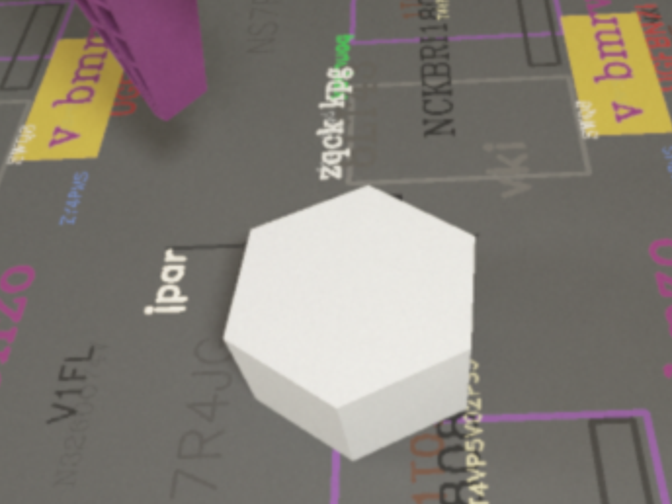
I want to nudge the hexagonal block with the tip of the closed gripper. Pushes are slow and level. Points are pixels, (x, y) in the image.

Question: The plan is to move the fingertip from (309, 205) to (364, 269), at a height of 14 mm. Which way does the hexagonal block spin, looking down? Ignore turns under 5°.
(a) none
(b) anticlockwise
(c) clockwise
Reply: c
